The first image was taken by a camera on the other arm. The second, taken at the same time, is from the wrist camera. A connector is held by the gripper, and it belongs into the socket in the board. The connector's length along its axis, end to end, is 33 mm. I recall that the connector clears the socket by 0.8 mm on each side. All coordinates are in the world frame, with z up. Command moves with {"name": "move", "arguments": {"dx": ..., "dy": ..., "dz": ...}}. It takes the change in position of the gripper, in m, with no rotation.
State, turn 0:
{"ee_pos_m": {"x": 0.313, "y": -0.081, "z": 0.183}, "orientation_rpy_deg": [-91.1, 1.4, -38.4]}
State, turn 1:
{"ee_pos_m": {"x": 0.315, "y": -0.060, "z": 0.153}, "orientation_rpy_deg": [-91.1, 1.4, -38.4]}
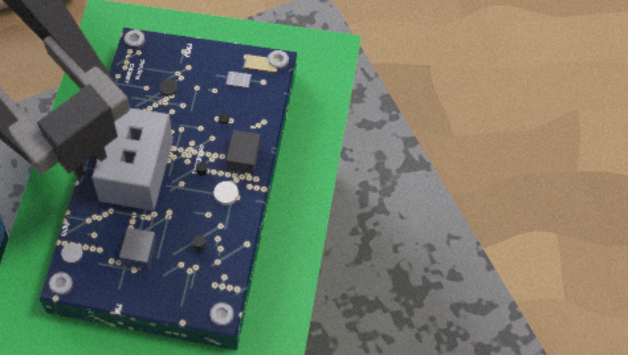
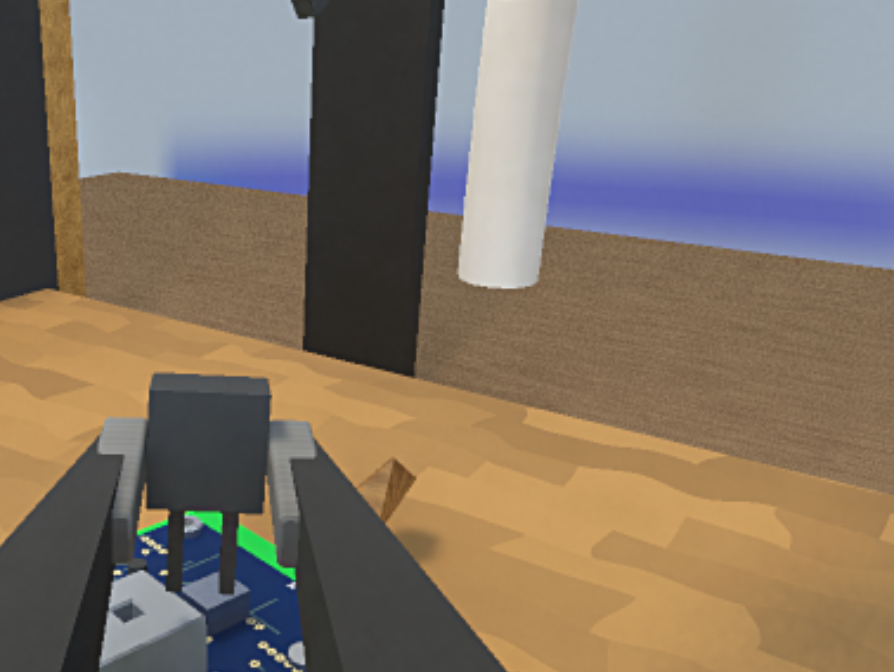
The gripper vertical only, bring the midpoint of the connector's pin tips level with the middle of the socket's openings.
{"name": "move", "arguments": {"dx": 0.000, "dy": 0.000, "dz": -0.005}}
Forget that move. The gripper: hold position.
{"name": "move", "arguments": {"dx": 0.000, "dy": 0.000, "dz": 0.000}}
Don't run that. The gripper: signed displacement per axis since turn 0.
{"x": 0.002, "y": 0.021, "z": -0.030}
